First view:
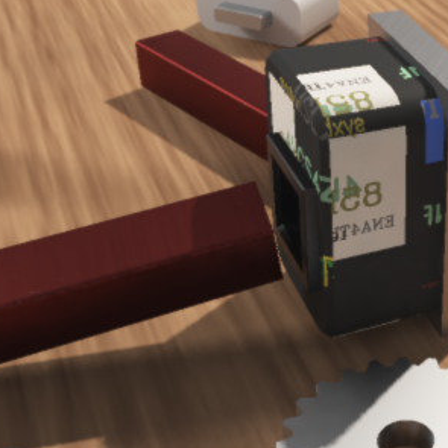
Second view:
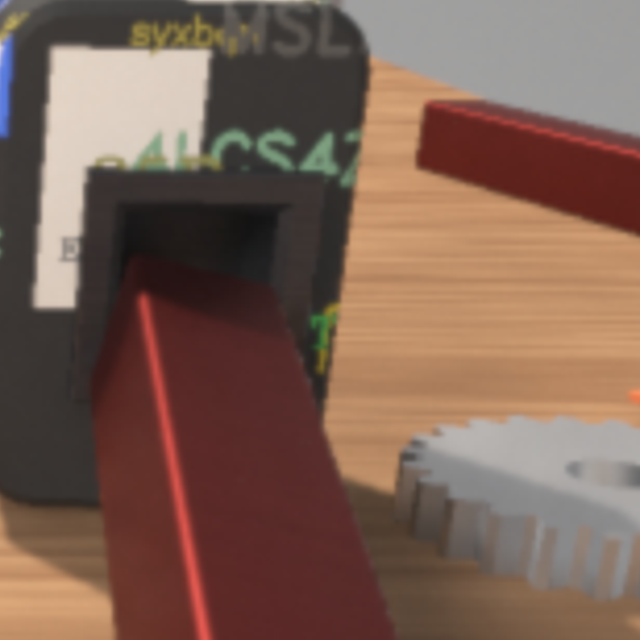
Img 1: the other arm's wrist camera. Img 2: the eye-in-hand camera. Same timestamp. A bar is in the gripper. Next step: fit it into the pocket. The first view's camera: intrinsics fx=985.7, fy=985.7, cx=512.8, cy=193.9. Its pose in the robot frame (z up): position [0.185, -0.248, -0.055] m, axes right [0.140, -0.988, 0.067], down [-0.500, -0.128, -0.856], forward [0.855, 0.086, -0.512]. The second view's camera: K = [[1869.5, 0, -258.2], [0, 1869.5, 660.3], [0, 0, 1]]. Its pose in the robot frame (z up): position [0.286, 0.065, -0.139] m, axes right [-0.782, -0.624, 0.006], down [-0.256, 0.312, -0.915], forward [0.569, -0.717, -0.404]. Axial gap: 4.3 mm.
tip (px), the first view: (269, 230)
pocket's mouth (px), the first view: (286, 212)
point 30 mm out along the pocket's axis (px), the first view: (167, 237)
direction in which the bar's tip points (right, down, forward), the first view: [0.91, -0.27, 0.30]
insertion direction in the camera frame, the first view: [0.88, -0.19, 0.44]
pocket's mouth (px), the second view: (196, 291)
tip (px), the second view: (181, 340)
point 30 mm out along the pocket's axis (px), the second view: (242, 347)
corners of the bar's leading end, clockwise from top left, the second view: (132, 252), (280, 288), (228, 424), (86, 390)
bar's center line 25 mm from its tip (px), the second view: (198, 417)
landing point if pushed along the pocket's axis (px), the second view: (175, 332)
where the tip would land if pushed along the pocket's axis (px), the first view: (285, 226)
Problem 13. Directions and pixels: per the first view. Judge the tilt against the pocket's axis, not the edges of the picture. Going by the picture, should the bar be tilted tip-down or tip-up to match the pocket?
tip-down
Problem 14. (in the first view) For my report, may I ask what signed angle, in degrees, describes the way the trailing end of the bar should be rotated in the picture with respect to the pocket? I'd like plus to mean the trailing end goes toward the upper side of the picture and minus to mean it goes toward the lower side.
+4.1°
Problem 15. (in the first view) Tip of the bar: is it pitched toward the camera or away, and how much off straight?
Toward, 8.0°
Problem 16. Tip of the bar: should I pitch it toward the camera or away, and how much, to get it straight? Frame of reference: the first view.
Away, 8.0°
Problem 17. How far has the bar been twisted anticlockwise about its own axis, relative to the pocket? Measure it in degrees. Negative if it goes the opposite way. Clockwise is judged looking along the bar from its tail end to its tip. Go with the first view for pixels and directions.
-12.0
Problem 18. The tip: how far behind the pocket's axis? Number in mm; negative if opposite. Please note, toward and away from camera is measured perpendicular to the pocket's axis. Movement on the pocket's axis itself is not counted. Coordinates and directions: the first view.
5
